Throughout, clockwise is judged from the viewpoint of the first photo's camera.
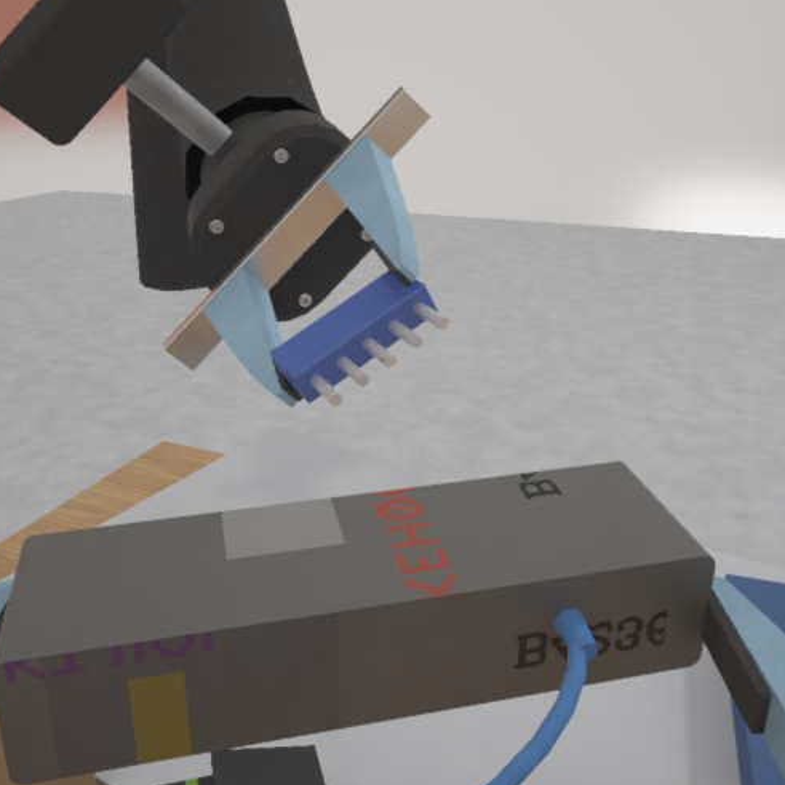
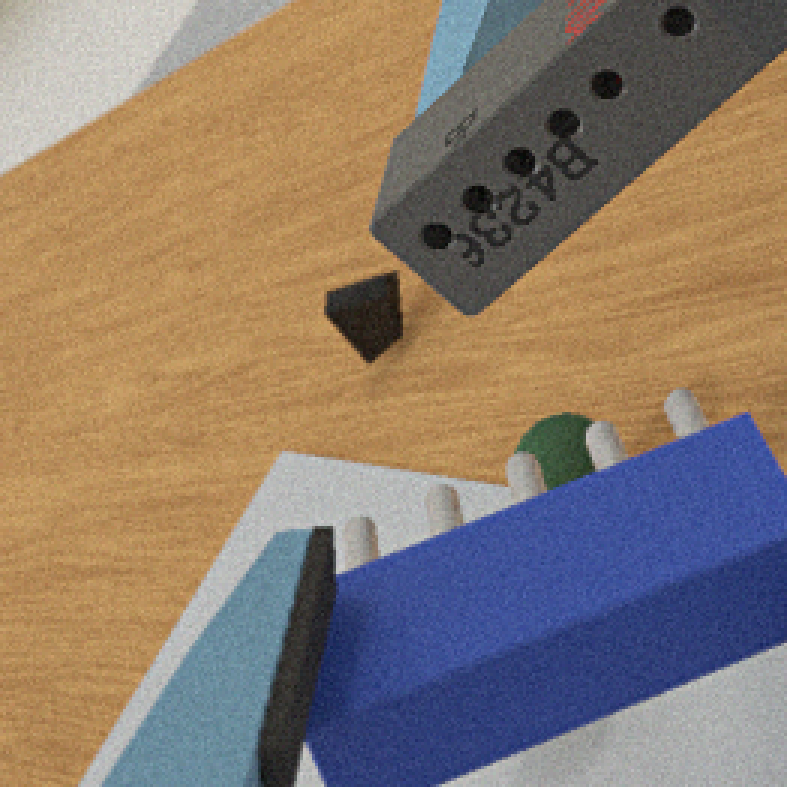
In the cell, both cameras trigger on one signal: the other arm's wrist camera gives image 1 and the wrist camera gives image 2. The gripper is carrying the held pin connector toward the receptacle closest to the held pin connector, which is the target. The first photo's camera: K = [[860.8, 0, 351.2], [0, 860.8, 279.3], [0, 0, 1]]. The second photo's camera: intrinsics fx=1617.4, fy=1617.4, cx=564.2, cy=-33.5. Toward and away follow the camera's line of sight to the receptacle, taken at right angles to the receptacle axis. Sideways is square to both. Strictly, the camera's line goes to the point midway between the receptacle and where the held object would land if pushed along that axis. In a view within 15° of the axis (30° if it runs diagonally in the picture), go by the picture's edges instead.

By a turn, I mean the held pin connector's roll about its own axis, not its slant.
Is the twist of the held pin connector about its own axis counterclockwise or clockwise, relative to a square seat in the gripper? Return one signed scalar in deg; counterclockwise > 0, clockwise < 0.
-19
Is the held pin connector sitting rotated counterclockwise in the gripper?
No
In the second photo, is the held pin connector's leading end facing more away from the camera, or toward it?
Away
